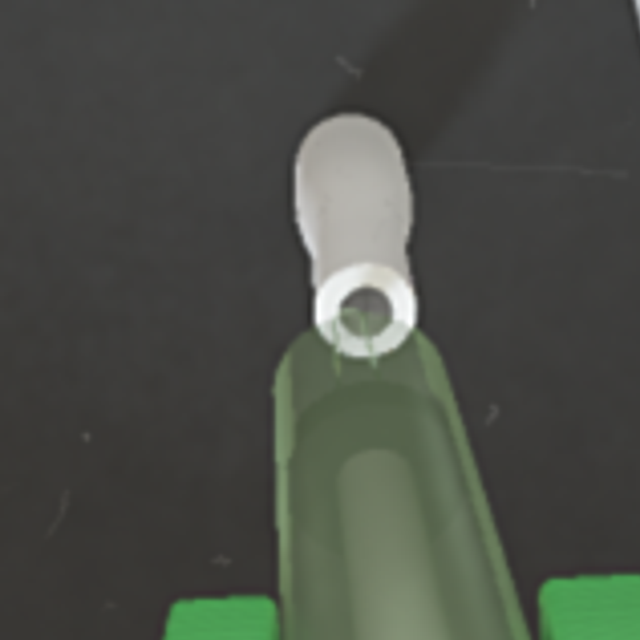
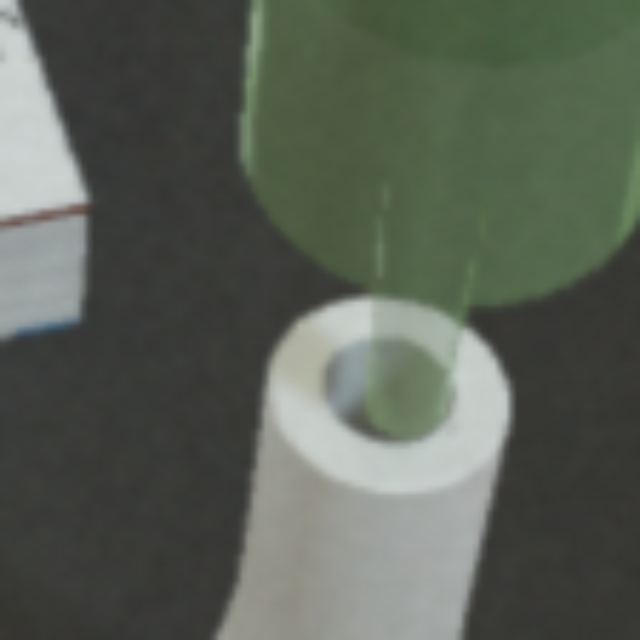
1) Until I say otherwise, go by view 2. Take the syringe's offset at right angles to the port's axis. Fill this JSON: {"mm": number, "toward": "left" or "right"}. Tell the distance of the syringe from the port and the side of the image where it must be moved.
{"mm": 1, "toward": "left"}
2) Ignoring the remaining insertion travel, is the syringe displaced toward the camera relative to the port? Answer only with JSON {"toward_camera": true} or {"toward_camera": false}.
{"toward_camera": true}
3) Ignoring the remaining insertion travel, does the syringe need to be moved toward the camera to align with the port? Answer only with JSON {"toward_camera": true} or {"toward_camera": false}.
{"toward_camera": false}
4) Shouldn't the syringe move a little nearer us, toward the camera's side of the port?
No
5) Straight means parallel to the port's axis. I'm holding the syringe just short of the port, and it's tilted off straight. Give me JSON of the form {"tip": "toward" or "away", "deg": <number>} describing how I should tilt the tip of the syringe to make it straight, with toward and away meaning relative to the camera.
{"tip": "away", "deg": 1.6}
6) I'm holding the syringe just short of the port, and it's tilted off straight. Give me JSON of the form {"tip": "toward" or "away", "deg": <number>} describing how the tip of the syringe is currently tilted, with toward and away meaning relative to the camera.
{"tip": "toward", "deg": 1.6}
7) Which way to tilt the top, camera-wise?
Toward the camera.
